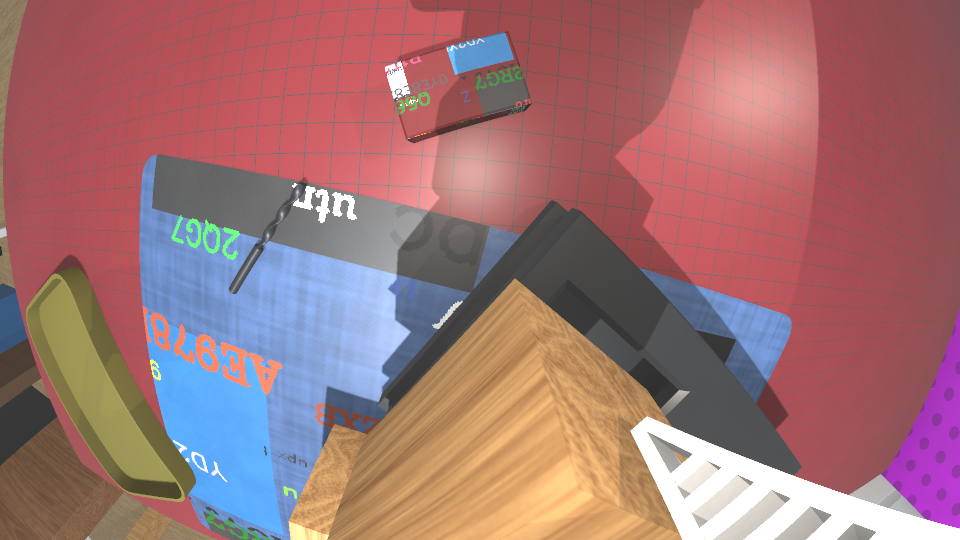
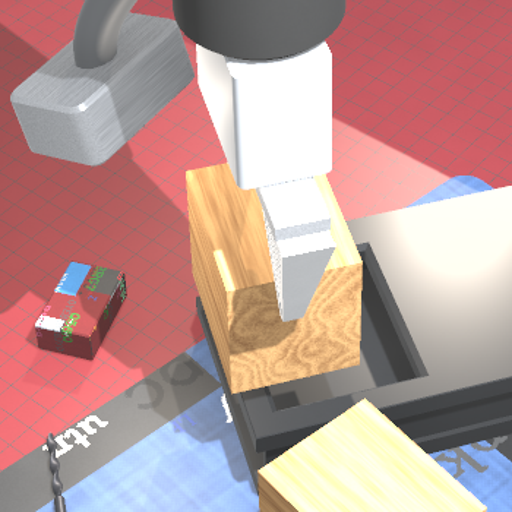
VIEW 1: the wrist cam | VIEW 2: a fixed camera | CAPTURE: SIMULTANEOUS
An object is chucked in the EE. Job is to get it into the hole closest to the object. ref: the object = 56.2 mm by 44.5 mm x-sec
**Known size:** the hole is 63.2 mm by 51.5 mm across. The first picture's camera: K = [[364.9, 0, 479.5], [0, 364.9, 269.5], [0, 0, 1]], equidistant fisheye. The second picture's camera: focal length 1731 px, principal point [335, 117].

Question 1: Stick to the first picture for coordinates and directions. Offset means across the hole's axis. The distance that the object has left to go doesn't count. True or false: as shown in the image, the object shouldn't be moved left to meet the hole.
True

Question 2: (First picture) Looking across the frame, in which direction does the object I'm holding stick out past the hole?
To the left.

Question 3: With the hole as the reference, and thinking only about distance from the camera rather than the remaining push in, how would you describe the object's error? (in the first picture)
Closer to the camera than the target
